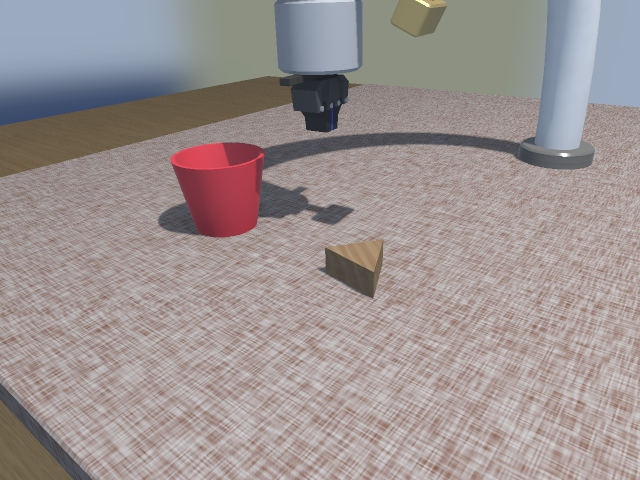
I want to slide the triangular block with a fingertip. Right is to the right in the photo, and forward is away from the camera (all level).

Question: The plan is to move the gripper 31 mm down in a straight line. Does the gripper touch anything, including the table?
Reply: No.
